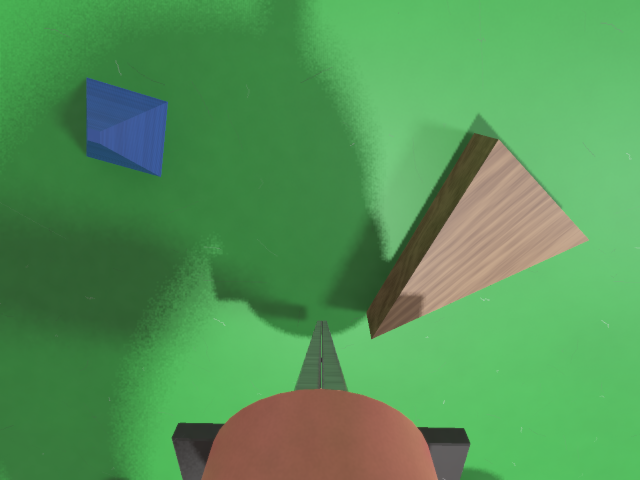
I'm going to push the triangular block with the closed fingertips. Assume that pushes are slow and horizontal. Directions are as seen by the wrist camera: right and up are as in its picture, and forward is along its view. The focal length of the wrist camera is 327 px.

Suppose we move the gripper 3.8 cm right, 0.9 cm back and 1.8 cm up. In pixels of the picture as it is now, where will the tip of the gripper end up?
(400, 293)

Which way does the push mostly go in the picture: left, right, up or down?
right

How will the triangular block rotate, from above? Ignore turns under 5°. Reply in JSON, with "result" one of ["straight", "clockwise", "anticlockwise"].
{"result": "anticlockwise"}
